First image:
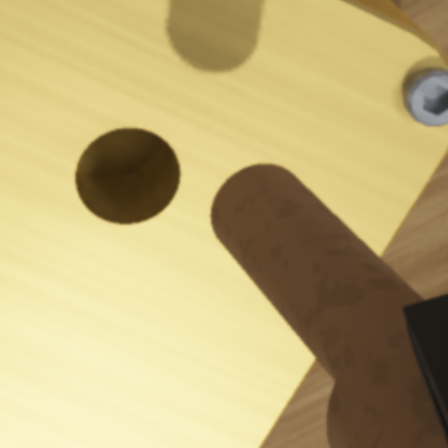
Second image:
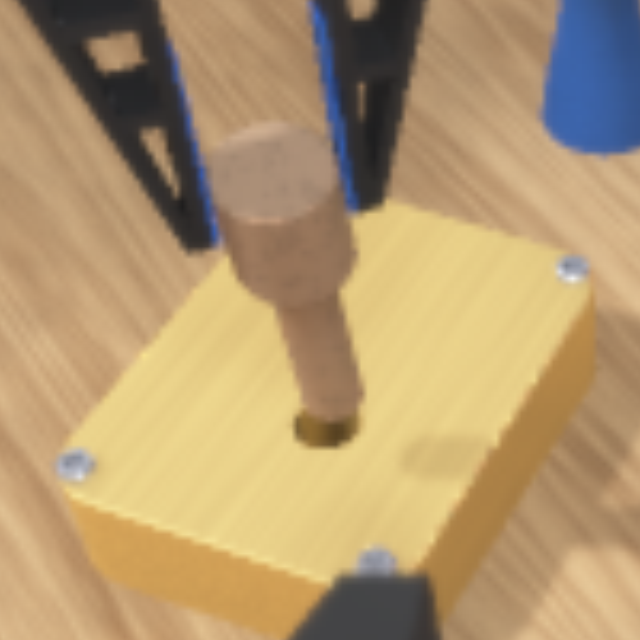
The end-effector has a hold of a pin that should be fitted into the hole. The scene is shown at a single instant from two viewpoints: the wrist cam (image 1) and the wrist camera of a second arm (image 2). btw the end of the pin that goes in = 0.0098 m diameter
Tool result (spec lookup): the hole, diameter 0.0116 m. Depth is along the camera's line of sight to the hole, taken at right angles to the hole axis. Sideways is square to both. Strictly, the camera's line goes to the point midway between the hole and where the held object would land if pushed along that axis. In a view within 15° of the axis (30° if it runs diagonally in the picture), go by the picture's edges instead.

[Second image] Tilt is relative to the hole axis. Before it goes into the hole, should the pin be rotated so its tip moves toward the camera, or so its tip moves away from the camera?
It should be rotated so its tip moves toward the camera.

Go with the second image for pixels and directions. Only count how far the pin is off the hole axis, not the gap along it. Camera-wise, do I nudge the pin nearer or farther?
farther

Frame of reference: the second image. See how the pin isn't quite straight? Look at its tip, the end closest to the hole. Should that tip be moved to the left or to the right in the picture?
Left

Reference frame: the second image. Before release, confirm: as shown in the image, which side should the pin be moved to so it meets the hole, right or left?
Left

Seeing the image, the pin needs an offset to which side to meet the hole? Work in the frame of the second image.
The left
